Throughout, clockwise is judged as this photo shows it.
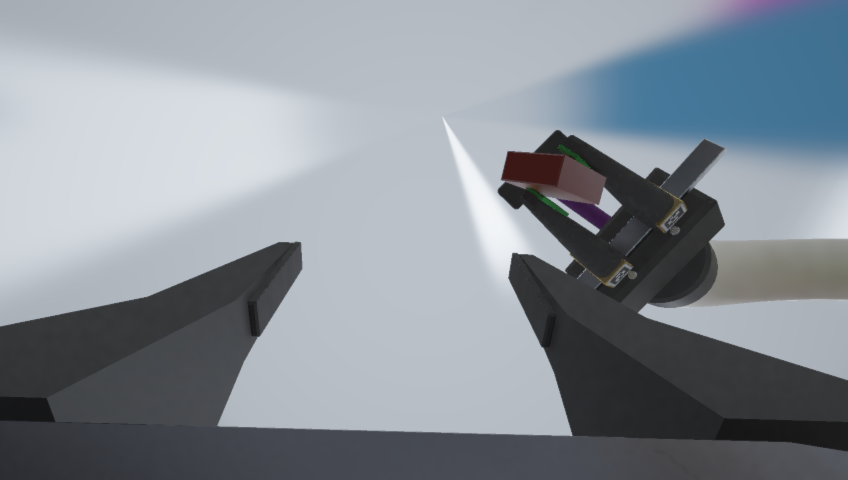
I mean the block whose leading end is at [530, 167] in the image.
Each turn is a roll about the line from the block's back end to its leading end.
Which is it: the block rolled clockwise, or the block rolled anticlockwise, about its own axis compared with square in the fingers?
Anticlockwise
